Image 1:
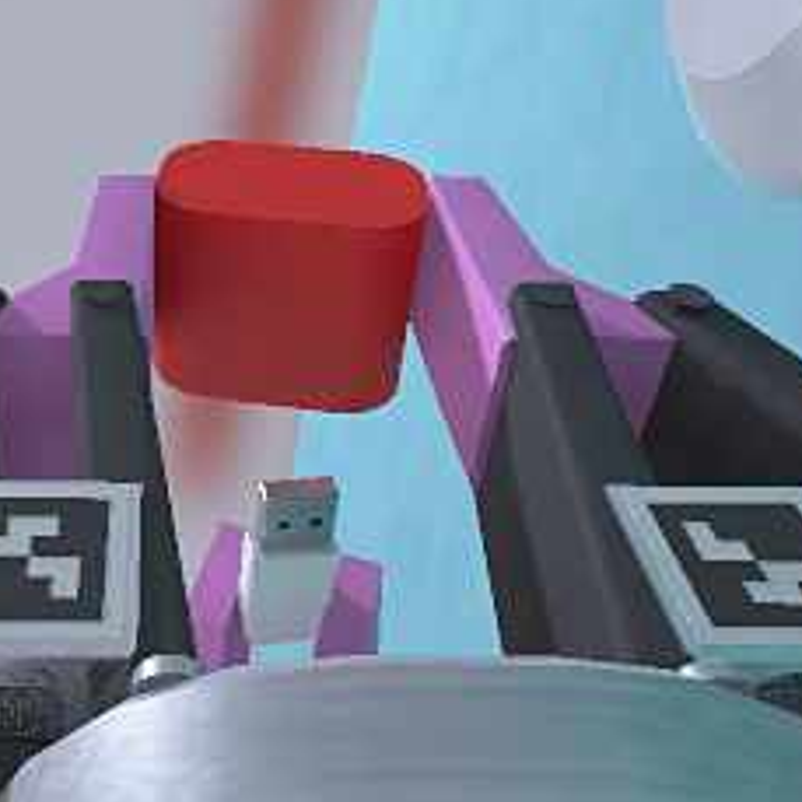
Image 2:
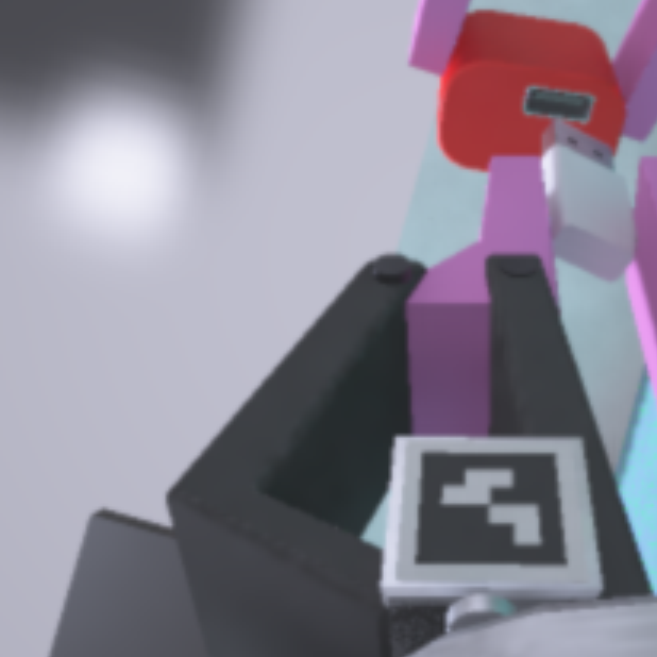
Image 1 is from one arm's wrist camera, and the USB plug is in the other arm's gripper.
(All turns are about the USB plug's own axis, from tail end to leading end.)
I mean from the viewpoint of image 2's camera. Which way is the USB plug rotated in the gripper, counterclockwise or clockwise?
clockwise
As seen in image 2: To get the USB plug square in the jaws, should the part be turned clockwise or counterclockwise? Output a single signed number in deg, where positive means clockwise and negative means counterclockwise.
-28.6
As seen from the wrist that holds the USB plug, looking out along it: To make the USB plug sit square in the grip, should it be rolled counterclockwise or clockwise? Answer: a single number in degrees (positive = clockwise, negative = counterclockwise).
-28.6
